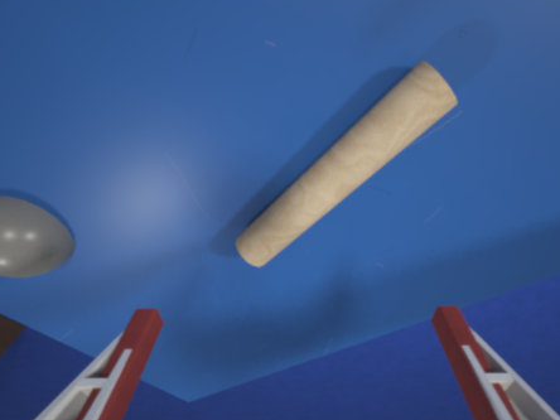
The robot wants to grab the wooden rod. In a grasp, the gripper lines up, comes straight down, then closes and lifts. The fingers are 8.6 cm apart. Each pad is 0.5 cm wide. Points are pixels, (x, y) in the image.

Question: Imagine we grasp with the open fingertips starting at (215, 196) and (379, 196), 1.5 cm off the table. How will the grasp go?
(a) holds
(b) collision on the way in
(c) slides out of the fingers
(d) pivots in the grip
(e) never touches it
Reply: c
